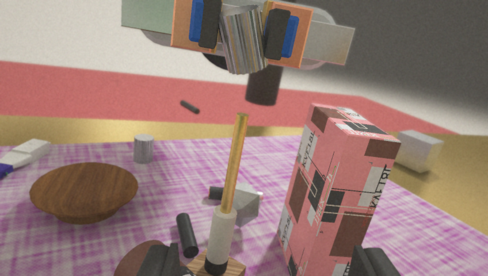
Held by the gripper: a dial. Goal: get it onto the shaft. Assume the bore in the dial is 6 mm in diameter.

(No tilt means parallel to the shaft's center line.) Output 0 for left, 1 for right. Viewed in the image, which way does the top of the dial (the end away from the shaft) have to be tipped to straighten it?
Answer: 1
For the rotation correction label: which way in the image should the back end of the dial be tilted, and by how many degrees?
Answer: Right, 20°
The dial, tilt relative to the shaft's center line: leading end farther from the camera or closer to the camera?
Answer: farther
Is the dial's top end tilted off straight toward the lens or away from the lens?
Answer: Toward the lens, 13 degrees.
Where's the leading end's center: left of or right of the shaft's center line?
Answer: left
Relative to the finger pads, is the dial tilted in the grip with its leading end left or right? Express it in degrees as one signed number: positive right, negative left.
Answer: 21
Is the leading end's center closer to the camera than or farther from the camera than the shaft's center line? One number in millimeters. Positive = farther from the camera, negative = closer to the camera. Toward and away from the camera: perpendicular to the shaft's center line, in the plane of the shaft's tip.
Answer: 5.8
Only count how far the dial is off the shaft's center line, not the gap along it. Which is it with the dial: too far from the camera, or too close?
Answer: Too far from the camera, 5.8 mm.
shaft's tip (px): [242, 114]
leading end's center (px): [248, 67]
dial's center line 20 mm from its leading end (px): [239, 19]
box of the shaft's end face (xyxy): [236, 112, 249, 116]
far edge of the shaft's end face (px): [243, 112]
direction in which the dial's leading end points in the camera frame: [0.19, 0.83, 0.53]
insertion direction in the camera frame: [-0.17, 0.92, 0.36]
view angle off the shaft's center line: 74 degrees
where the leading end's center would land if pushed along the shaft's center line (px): [240, 110]
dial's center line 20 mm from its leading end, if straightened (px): [256, 18]
